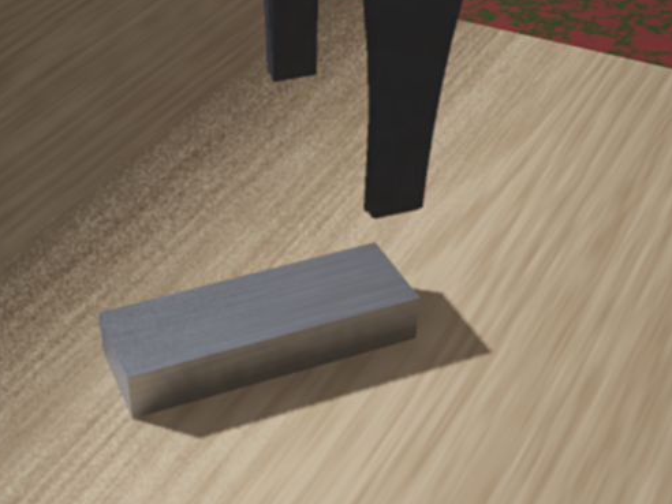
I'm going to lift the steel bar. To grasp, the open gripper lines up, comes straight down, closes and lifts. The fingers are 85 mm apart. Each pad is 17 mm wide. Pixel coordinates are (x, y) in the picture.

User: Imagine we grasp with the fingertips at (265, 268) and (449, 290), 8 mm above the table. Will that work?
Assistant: No.
